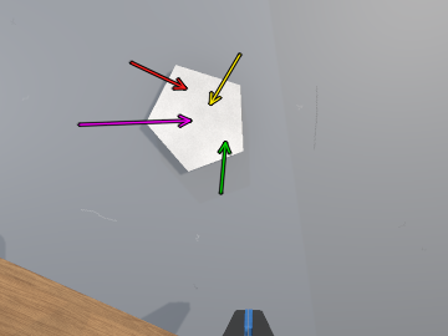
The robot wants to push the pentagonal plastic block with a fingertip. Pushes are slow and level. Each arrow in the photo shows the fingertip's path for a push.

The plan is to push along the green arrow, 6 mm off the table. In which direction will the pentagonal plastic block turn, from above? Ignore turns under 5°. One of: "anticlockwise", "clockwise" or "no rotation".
anticlockwise
